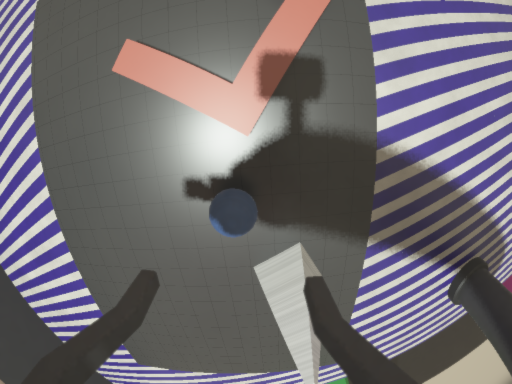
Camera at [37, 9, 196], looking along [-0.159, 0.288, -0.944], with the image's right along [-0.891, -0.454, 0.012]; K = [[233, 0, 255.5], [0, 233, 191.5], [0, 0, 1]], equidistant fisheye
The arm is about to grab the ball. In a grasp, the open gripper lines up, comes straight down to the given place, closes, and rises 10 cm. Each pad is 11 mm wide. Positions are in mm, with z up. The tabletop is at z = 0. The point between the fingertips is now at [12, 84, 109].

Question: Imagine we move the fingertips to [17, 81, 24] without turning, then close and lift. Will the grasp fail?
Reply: No

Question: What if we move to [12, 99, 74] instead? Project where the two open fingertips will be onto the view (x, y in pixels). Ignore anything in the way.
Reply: [170, 260] and [281, 264]

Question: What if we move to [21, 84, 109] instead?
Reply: [141, 271] and [288, 279]

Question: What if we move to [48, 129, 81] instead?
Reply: [113, 271] and [210, 283]

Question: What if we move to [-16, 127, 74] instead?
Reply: [194, 300] and [294, 303]
